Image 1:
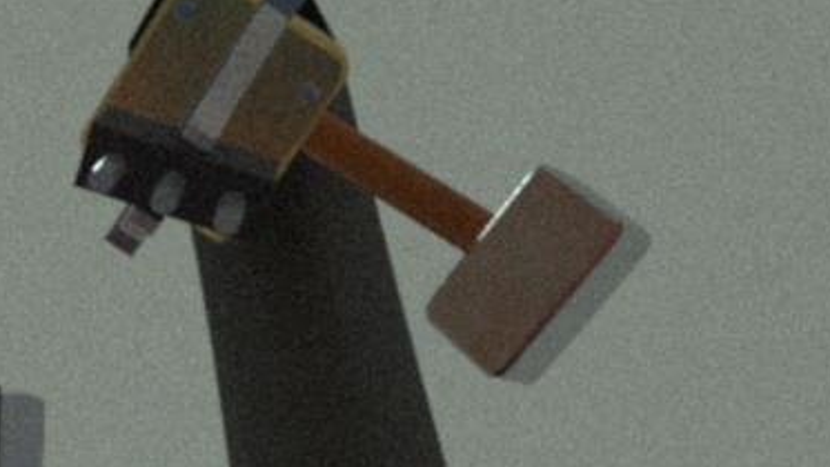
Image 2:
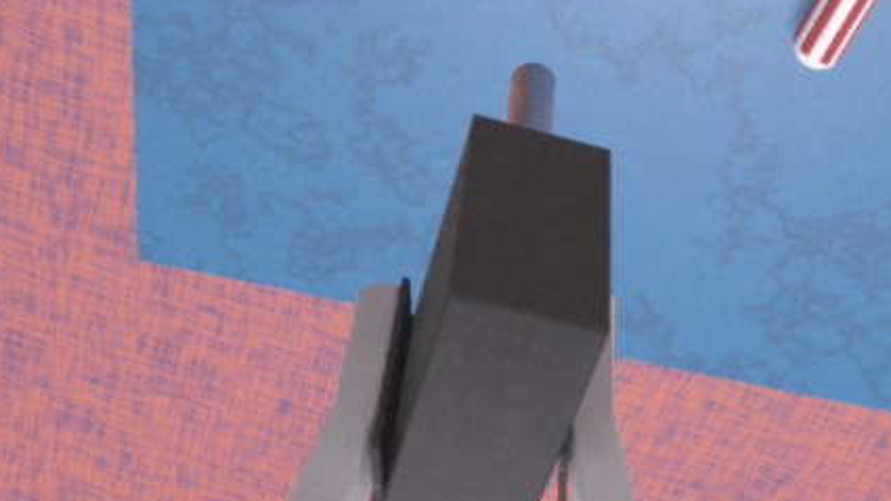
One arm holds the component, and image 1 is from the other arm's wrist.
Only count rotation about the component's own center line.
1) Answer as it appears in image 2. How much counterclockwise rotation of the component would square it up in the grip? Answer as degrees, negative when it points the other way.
+16
